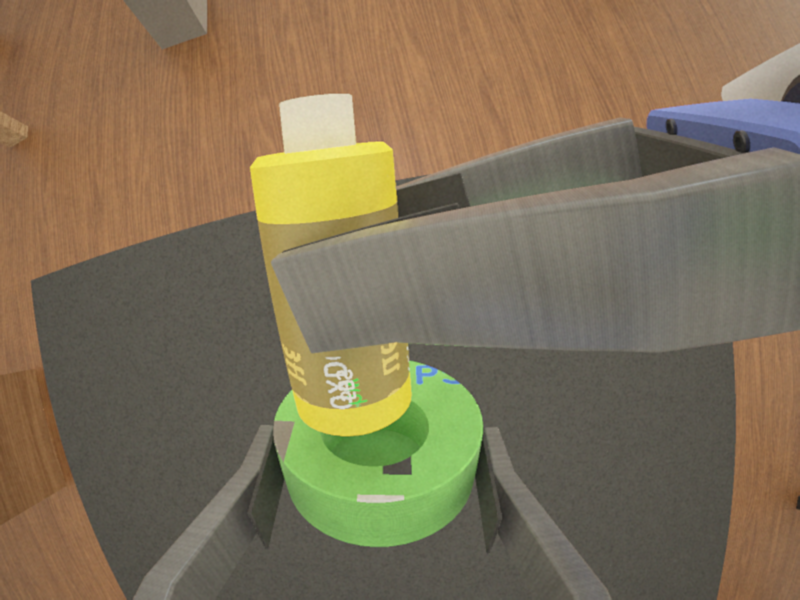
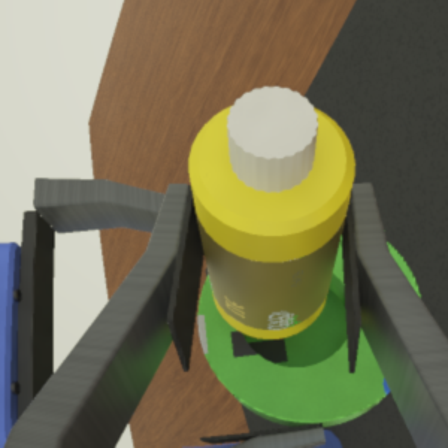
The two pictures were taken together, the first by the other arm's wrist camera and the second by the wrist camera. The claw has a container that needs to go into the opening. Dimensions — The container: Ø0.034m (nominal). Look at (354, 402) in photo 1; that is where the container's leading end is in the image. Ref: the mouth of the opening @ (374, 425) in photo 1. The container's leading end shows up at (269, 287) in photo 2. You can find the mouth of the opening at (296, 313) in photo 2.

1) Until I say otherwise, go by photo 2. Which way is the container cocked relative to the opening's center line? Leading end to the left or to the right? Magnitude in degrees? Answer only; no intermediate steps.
4° left

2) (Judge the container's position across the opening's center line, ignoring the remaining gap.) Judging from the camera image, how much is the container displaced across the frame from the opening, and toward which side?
7 mm toward the left

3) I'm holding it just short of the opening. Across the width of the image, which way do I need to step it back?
To the right.

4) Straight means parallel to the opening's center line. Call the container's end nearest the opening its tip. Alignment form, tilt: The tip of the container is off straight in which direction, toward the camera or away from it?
The tip is off straight by 4° toward the camera.

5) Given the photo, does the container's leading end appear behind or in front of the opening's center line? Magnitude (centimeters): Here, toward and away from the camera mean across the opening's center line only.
0.5 cm behind

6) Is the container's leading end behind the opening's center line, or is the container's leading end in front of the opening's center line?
Behind

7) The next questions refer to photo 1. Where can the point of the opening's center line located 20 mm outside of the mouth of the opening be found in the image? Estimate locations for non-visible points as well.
(372, 378)

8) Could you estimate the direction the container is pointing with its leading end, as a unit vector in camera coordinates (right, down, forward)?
[0.07, 0.92, 0.39]

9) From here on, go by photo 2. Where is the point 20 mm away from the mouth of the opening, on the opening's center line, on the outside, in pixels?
(295, 296)

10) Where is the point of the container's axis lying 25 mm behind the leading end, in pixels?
(270, 253)

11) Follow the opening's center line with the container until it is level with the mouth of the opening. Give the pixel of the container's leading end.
(272, 301)

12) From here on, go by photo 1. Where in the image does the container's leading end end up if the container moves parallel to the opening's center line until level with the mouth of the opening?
(357, 439)
